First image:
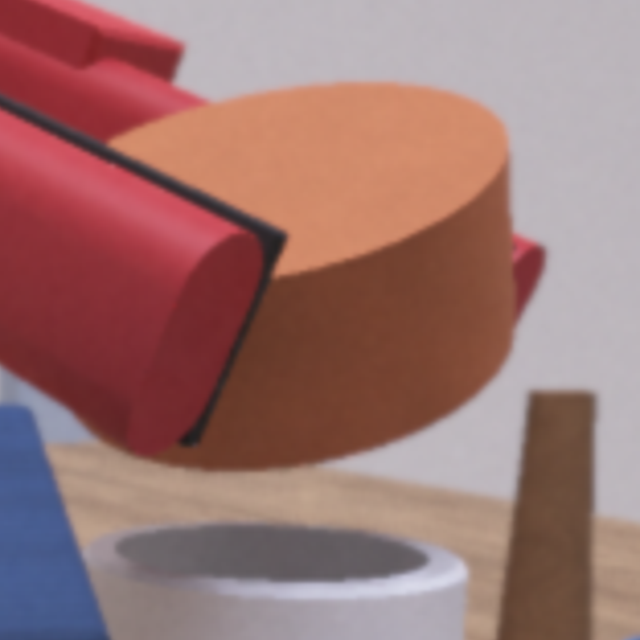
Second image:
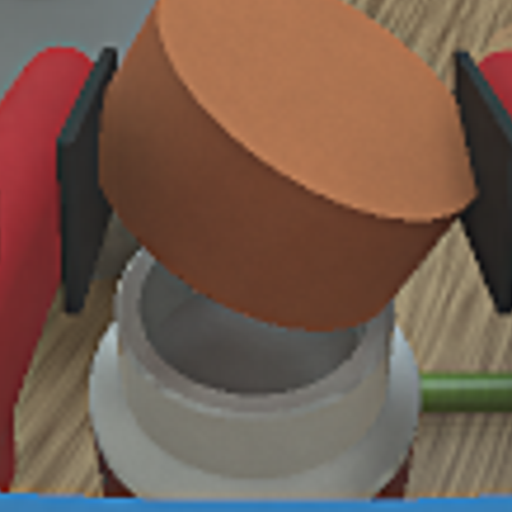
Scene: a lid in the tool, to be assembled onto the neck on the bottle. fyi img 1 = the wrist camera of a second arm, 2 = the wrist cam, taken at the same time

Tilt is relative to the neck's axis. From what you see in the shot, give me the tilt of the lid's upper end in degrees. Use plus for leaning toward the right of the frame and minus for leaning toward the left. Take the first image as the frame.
-9°

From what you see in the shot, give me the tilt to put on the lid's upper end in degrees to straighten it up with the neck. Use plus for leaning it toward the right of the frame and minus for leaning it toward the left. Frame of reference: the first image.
9°

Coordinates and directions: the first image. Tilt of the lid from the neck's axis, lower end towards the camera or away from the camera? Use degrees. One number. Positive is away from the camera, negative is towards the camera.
27

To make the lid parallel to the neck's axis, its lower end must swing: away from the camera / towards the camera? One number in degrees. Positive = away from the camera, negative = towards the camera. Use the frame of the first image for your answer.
-27

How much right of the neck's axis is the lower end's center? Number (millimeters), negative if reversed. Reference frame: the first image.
0.4
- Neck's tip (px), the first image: (267,550)
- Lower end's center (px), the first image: (279,350)
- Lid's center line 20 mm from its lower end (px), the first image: (255,176)
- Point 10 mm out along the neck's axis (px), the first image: (271,460)
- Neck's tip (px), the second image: (255,301)
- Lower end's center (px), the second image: (250,194)
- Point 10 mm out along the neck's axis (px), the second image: (255,254)
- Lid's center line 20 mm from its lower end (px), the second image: (325,82)
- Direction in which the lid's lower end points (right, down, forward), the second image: [-0.48, 0.78, 0.40]
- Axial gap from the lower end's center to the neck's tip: 21.7 mm
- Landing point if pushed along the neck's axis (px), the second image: (250,301)
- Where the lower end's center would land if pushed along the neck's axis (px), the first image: (271,549)

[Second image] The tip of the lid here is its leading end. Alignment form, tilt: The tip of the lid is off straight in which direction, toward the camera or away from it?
The tip is off straight by 6° toward the camera.
